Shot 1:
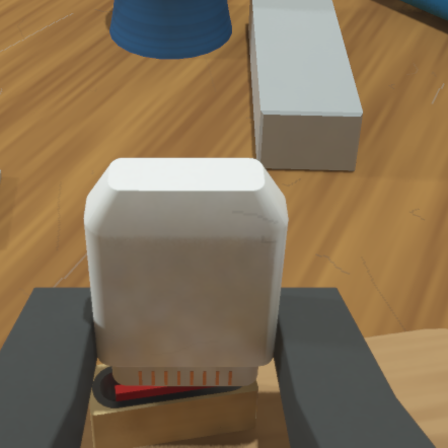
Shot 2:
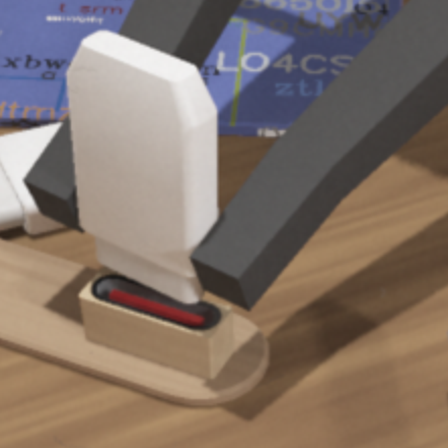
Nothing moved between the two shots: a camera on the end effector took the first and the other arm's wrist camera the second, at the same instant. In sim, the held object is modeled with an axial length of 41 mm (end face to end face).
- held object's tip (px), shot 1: (185, 371)
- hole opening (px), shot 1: (171, 378)
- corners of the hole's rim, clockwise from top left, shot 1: (99, 373), (236, 354), (244, 382), (102, 403)
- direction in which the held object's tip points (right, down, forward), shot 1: [0.00, 0.83, 0.56]
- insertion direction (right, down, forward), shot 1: [0.00, 0.86, 0.51]
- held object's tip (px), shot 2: (150, 276)
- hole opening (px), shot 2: (155, 302)
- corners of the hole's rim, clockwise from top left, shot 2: (107, 275), (219, 311), (205, 329), (92, 293)
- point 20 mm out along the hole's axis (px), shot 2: (145, 207)
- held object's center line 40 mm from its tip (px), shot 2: (139, 62)
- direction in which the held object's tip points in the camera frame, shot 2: [-0.07, 0.68, 0.73]
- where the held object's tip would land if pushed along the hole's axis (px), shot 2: (151, 292)
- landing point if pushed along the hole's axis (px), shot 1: (185, 387)
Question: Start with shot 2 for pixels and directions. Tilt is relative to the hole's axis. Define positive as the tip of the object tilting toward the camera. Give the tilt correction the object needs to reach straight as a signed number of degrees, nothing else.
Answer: -3
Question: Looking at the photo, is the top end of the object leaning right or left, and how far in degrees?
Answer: Right, 2°
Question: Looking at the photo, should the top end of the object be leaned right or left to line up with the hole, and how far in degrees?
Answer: Left, 2°
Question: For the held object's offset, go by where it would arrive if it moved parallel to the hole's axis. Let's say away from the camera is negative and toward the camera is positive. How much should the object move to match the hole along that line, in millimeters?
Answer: +3 mm
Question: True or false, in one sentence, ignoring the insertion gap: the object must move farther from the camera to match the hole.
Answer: False, it must not move farther from the camera.
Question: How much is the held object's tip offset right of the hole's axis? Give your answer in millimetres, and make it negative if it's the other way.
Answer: -1
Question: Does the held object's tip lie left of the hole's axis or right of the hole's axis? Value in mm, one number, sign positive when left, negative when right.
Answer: +1
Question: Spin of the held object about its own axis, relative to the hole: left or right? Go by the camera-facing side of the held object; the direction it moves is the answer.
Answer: left
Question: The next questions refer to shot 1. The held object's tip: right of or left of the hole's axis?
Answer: right
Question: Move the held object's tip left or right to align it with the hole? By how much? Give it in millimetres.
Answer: left, 2 mm
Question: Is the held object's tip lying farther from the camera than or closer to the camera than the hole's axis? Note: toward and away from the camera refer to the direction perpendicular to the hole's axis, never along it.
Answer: closer
